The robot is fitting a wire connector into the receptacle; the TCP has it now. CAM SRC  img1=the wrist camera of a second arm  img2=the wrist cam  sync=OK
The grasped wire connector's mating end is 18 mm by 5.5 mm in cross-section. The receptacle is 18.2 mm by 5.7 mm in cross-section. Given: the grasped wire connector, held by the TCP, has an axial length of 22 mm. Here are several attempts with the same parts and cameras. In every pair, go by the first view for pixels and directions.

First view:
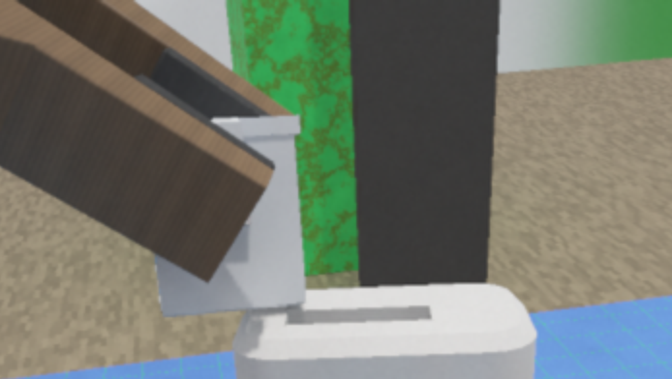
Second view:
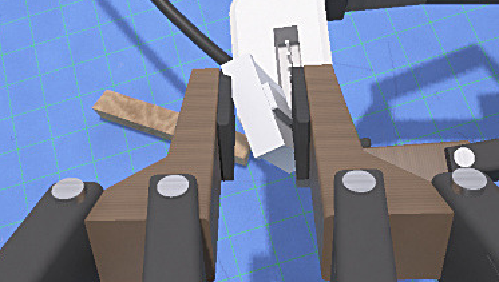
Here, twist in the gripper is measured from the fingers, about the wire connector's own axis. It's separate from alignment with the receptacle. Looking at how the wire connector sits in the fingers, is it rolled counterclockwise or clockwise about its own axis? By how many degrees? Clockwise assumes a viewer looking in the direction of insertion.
counterclockwise, 19°

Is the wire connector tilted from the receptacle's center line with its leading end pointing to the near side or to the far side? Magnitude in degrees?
near side, 10°

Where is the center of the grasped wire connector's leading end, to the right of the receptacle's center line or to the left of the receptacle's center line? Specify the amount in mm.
left, 15.7 mm

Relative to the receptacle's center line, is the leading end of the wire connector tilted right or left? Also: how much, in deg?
0°

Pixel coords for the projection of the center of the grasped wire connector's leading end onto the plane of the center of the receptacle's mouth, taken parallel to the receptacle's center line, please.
[234, 314]

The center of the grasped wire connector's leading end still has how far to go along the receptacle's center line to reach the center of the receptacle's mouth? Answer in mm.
0.8 mm

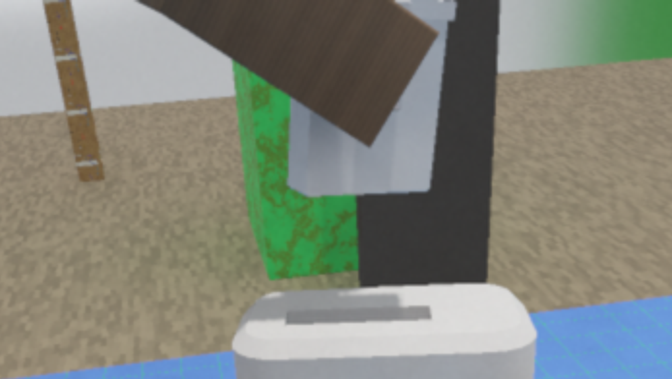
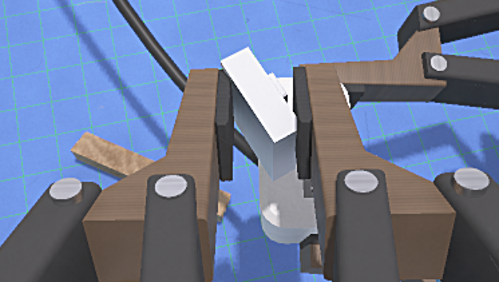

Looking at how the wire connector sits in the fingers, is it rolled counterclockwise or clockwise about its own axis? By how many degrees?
counterclockwise, 29°

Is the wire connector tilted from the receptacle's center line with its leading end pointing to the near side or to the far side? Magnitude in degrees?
0°

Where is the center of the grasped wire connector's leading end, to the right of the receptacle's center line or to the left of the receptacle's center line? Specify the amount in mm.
right, 0.8 mm

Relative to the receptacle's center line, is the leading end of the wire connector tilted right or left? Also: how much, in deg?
left, 7°

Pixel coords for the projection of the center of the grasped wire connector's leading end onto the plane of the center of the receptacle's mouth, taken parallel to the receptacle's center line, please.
[363, 286]

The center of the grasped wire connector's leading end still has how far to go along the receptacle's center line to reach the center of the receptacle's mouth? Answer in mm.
13.0 mm

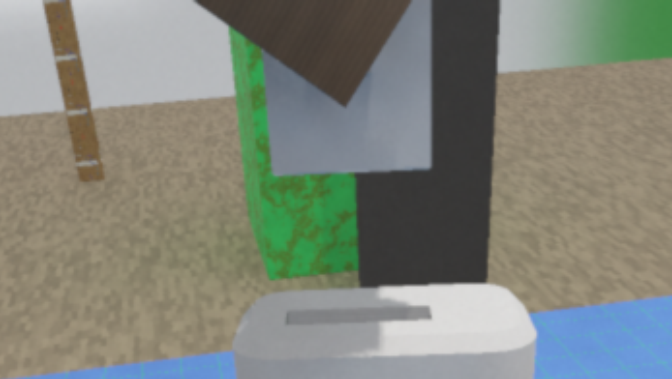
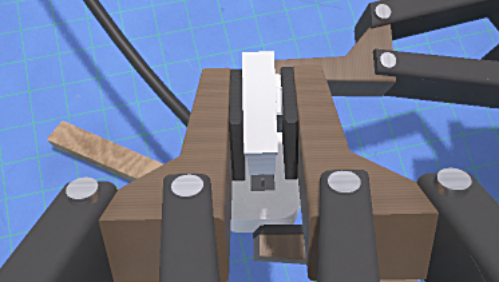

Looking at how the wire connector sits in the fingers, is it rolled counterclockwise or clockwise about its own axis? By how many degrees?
0°

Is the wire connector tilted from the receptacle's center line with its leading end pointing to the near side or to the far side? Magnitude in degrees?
0°

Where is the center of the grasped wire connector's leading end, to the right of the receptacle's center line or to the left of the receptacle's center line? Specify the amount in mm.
0.0 mm

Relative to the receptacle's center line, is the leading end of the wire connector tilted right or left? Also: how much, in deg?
0°

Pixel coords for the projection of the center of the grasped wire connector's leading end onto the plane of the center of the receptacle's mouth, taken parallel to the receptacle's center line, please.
[358, 315]

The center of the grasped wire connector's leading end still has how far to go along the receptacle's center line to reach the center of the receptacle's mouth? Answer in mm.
17.7 mm

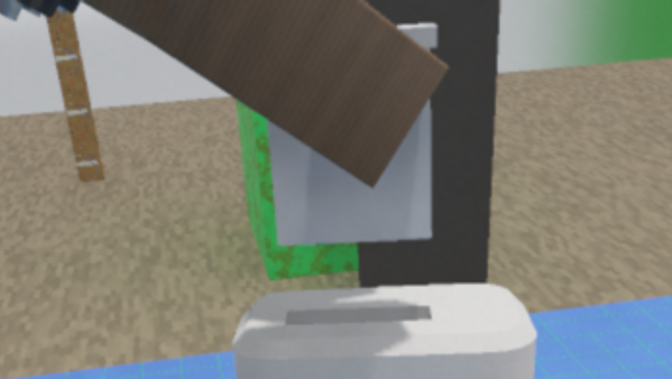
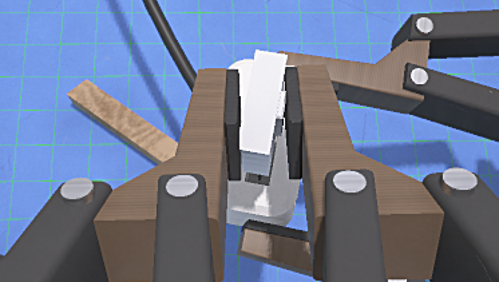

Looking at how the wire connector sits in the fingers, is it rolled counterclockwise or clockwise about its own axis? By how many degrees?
clockwise, 12°

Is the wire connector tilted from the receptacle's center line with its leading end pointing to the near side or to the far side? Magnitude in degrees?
0°

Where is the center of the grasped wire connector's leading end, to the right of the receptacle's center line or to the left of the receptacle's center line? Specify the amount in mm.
0.0 mm

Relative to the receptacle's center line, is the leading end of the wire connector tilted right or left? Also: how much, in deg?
0°

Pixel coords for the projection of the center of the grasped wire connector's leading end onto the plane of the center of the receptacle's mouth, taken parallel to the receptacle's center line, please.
[358, 315]

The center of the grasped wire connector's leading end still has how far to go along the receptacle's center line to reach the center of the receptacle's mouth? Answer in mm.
9.8 mm
